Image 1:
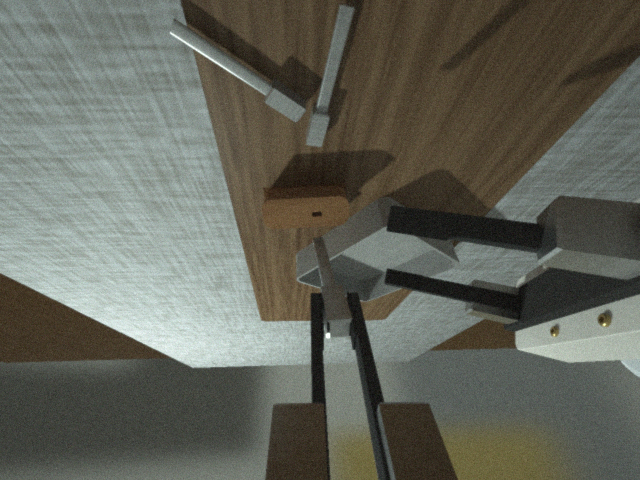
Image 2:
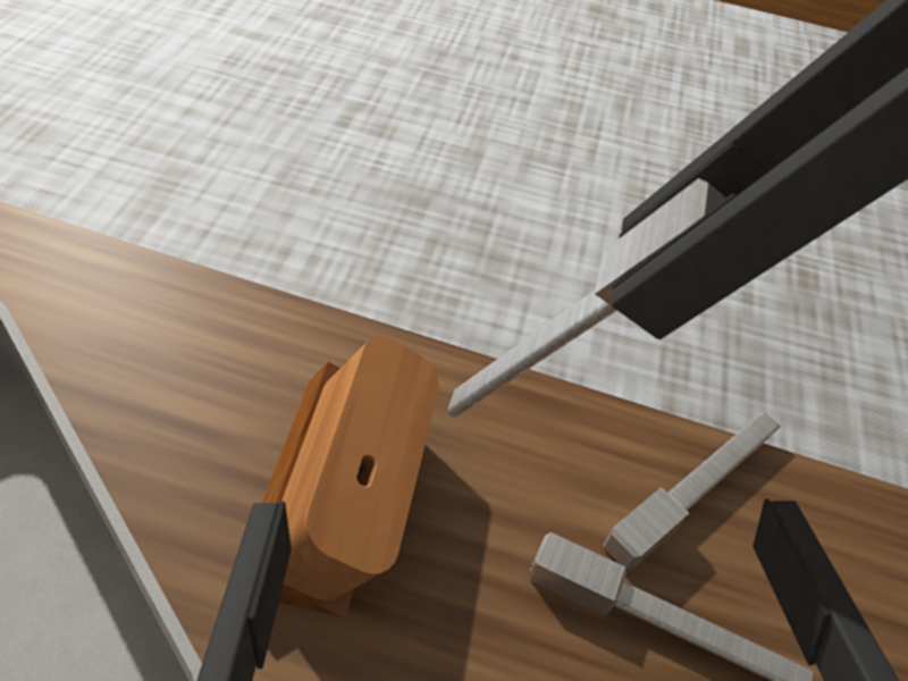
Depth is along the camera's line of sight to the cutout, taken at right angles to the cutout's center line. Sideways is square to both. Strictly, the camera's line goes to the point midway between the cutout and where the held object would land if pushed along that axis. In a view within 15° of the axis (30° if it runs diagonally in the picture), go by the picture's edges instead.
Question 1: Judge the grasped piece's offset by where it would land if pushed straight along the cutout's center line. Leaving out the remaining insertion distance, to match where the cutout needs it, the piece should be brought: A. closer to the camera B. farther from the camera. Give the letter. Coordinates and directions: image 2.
A
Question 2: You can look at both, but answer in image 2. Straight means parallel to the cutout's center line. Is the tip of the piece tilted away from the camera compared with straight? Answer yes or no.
yes
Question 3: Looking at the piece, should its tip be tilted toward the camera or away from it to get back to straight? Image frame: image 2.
toward
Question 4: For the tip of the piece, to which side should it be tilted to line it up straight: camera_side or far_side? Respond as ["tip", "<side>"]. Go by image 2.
["tip", "camera_side"]
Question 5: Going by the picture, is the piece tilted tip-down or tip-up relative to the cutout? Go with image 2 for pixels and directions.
tip-up
